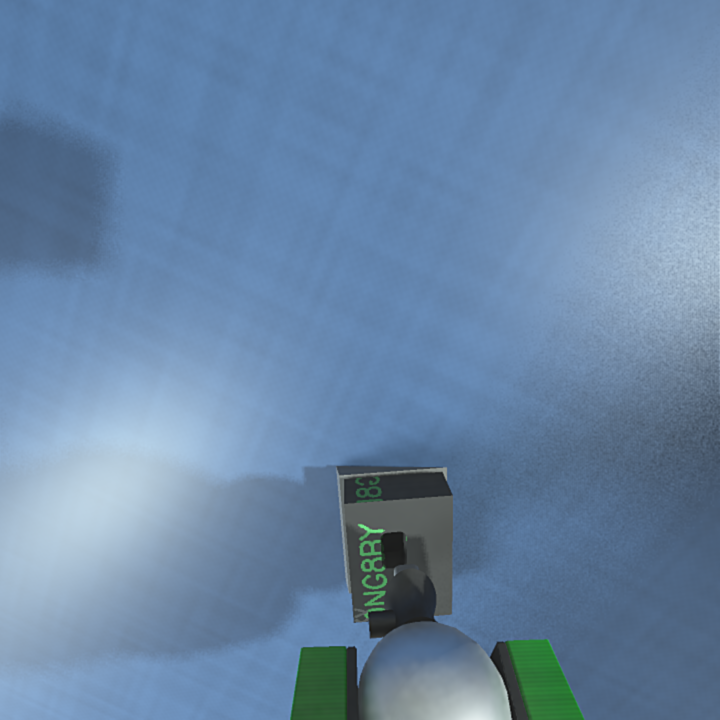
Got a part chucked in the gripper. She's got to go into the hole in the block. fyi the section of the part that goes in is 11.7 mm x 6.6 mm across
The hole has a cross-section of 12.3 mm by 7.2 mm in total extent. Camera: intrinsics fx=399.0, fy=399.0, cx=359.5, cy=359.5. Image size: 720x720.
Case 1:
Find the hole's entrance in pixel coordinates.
[393, 550]

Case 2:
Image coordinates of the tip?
[406, 581]

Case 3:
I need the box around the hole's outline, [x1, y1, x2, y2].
[380, 531, 407, 569]

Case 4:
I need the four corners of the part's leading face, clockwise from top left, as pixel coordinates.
[394, 565], [417, 563], [418, 596], [395, 598]

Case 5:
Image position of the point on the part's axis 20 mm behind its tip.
[420, 656]

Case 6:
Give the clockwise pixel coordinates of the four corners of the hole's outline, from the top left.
[380, 533], [406, 531], [407, 567], [382, 569]

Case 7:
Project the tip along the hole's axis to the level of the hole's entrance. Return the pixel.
[402, 562]

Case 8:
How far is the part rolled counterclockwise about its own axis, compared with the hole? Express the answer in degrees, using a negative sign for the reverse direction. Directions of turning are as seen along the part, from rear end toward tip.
0

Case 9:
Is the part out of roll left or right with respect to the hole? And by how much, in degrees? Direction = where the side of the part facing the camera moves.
0°

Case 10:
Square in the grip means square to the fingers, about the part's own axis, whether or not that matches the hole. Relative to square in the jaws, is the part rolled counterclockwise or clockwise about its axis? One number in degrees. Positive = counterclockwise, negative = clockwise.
4

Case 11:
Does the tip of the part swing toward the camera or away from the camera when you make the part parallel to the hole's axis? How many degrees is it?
0°

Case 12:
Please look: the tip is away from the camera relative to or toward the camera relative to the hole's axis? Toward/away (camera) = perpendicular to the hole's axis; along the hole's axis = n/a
Away

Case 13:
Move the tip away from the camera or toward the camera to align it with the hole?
Toward

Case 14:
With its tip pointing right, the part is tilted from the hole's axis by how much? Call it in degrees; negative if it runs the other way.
0

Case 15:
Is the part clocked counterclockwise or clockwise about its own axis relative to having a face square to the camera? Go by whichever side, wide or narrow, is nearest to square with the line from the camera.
Clockwise
